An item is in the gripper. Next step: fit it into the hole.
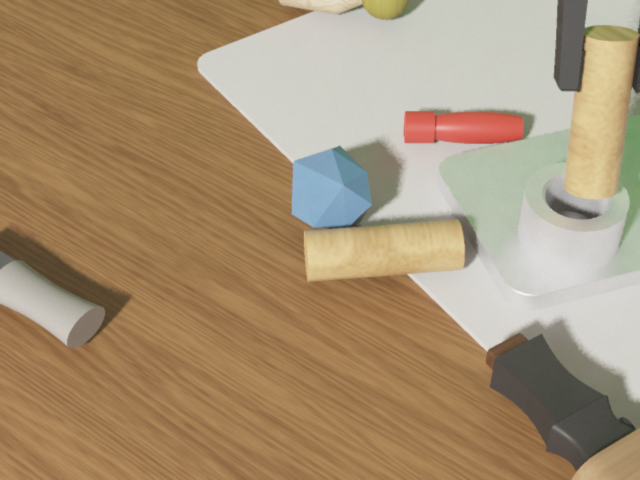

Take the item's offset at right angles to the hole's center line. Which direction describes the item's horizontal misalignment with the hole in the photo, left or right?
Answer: Right
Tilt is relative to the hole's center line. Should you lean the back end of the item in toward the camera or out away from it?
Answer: toward
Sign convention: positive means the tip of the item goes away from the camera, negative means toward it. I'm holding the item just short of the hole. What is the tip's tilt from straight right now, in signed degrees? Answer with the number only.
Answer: -16.4
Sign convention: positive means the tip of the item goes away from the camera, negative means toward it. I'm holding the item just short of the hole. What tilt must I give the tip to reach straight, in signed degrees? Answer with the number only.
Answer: 16.4
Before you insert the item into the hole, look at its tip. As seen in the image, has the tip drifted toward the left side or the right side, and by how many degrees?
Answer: The right side, 4.8 degrees
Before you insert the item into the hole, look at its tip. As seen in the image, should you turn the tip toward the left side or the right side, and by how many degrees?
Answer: The left side, 4.8 degrees
